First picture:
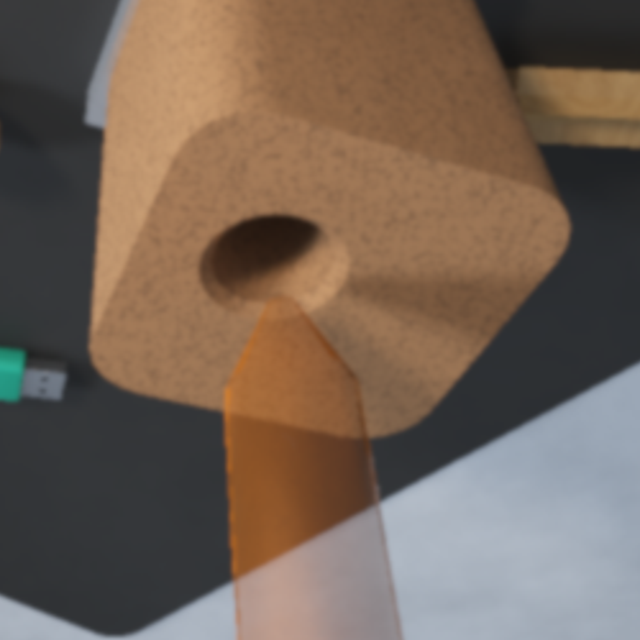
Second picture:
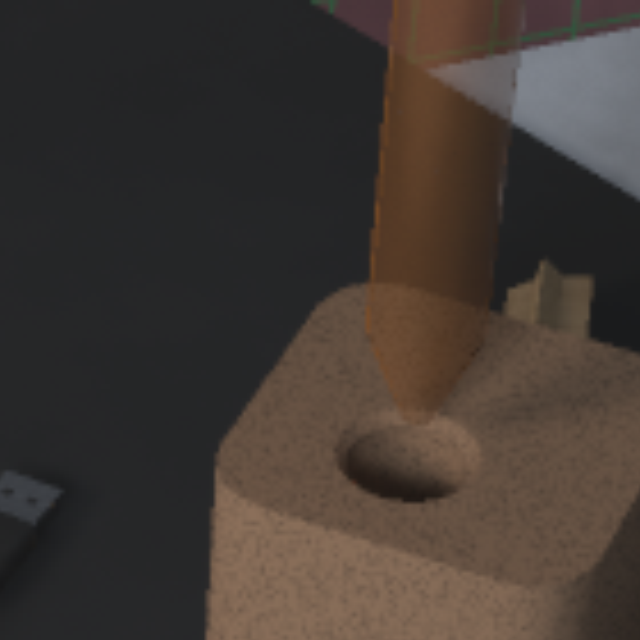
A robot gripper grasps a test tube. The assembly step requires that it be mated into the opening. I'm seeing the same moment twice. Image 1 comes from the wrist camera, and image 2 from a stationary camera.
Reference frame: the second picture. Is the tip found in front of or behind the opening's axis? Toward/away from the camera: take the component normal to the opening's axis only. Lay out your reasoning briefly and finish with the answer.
The second picture: tip at (416, 415), opening at (408, 454)
The first picture: tip at (282, 306), opening at (273, 269)
Let g be the gap along the axis, d the offset away from the second picture's camera, and s the offset to the right in the second picture
s ≈ 0.7 mm
In the second picture it looks 5.9 mm out along the axis: 0.78 g + 0.63 d = 5.9
In the first picture it looks 0.6 mm across the axis (right is positive): 0.98 d - 0.17 s = 0.6
Solving: g = 7.0 mm, d = 0.7 mm
Answer: behind

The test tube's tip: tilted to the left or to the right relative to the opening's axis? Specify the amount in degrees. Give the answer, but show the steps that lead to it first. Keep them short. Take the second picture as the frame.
Tip at (416, 415)
50 mm back along its center line: (445, 133)
If it were straight, that would be at (447, 133)
The difference has a component of 1.2 px to the left
At about 7.11 px/mm, that's 1.2 / 7.11 = 0.2 mm
Its tail end leans asin(0.2 / 50) = 0° that way
Answer: 0°
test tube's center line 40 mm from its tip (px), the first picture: (310, 560)
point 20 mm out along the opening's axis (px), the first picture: (285, 374)
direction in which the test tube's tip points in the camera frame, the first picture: [0.00, -0.67, 0.74]
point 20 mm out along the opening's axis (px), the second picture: (419, 348)
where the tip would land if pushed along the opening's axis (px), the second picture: (412, 452)
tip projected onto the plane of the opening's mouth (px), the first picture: (278, 272)
